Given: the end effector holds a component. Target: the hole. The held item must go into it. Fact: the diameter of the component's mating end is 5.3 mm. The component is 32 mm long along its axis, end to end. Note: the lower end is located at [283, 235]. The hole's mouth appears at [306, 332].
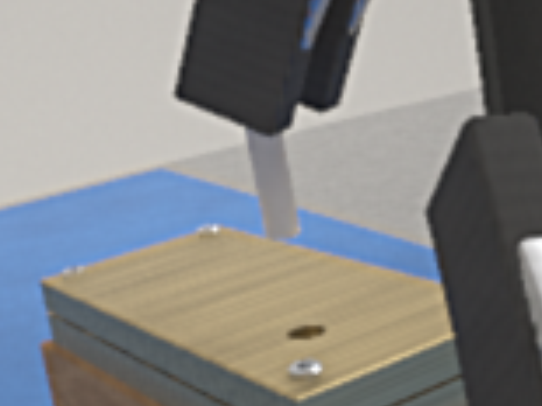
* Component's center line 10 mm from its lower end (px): [271, 170]
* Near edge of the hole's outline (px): [307, 339]
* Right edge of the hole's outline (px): [326, 329]
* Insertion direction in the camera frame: [0.19, 0.94, 0.27]
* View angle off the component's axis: 75°
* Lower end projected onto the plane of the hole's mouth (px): [297, 331]
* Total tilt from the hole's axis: 2°
